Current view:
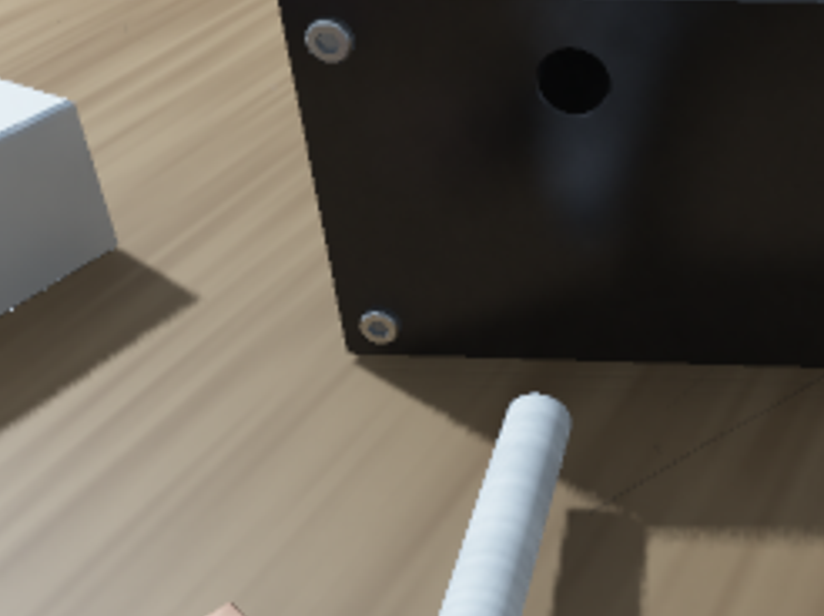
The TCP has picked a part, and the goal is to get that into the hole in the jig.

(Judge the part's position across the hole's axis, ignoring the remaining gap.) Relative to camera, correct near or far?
Near
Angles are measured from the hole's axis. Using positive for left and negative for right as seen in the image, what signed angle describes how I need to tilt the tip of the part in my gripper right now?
3°
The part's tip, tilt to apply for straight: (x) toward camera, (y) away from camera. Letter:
x
